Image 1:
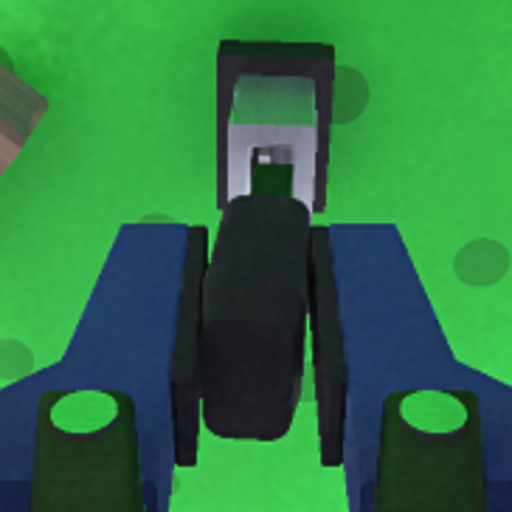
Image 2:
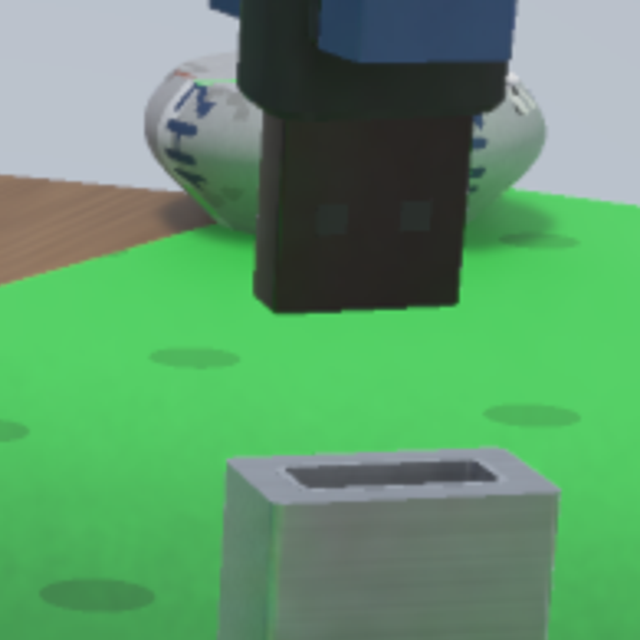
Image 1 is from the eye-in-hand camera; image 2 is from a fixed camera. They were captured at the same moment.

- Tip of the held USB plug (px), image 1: [274, 209]
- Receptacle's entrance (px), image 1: [270, 193]
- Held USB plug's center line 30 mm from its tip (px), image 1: [251, 351]
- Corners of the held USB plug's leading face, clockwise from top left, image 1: [255, 161], [294, 163], [292, 254], [255, 253]
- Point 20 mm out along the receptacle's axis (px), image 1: [266, 270]
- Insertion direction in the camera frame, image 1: [0.03, -0.51, 0.86]
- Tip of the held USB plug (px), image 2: [355, 302]
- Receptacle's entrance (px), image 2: [391, 474]
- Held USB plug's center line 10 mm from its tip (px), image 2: [367, 136]
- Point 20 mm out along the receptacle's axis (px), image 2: [415, 146]
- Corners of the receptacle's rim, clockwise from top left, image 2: [281, 468], [474, 460], [502, 481], [306, 489]
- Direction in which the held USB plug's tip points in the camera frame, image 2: [-0.01, 0.88, 0.48]
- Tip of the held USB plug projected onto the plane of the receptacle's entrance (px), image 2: [343, 474]
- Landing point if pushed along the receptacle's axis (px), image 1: [276, 172]
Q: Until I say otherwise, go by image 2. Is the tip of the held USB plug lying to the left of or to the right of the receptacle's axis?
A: Left
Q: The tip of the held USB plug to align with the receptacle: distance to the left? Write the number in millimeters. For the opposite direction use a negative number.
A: -3.0
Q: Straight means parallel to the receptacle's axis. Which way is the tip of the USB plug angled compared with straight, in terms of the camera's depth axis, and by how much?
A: Away from the camera, 2.9°
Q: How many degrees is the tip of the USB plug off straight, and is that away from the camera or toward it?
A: 2.9°, away from the camera
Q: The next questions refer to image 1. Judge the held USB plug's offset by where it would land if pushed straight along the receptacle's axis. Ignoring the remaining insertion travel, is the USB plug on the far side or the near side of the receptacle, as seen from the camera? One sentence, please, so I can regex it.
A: It is on the near side.
